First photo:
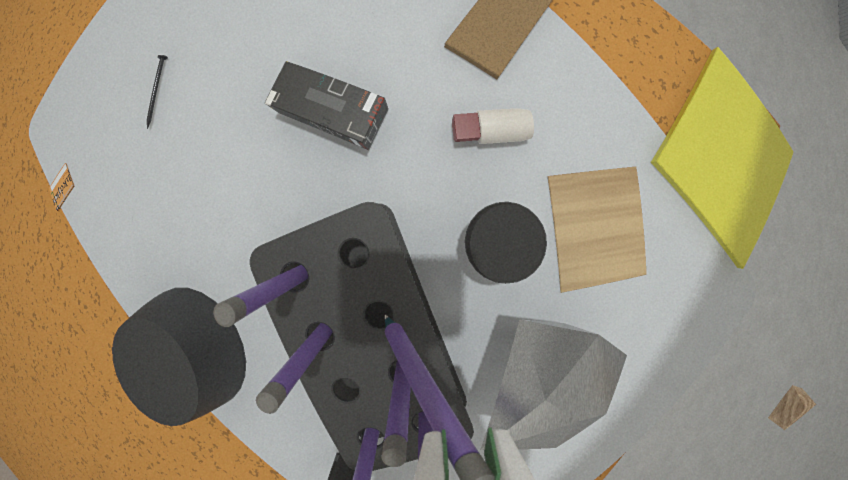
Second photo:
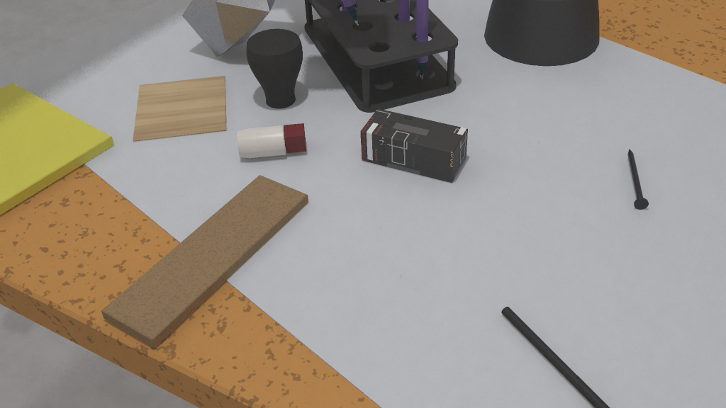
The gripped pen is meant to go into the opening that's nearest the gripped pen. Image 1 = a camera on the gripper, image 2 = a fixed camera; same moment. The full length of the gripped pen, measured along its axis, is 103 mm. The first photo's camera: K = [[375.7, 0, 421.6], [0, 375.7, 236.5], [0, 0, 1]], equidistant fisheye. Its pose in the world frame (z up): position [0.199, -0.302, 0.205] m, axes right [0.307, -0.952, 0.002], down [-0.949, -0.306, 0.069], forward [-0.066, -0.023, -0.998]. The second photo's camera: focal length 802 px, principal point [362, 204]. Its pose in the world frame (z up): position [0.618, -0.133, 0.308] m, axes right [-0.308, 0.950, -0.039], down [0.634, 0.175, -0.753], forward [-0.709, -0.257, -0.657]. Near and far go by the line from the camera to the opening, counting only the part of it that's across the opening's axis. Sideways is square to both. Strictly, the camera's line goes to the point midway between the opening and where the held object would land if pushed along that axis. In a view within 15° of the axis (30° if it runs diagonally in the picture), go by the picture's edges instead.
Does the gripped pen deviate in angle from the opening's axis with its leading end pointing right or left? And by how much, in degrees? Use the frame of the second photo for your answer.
Right, 18°
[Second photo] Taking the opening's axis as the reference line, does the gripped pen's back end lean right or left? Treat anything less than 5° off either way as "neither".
Left
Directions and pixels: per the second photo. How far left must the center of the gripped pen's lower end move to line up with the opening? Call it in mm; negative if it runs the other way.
-3.4
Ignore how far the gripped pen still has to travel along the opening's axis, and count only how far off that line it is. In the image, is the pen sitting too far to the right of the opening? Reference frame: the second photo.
No
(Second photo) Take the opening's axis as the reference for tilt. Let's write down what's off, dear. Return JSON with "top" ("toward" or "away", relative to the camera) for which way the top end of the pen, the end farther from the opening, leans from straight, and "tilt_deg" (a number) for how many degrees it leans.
{"top": "away", "tilt_deg": 11}
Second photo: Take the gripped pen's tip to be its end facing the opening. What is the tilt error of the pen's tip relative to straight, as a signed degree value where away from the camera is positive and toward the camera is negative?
-11°
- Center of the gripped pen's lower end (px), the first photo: [385, 315]
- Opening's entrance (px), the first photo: [378, 316]
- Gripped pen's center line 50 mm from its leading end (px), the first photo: [417, 375]
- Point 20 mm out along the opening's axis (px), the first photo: [373, 329]
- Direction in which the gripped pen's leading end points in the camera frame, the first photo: [-0.31, -0.23, 0.92]
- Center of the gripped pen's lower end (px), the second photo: [357, 25]
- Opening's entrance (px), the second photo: [362, 25]
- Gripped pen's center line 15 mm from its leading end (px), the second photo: [350, 5]
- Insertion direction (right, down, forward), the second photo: [0.04, 0.75, 0.66]
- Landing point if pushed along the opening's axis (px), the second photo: [357, 25]
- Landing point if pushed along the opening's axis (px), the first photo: [385, 315]
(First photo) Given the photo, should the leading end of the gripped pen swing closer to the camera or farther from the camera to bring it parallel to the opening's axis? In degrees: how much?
Farther, 3°
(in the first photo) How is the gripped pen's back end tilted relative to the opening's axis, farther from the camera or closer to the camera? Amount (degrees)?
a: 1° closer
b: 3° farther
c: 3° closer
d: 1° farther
b
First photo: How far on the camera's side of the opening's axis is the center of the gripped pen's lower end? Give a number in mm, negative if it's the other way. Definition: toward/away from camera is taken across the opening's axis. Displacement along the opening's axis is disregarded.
1.4
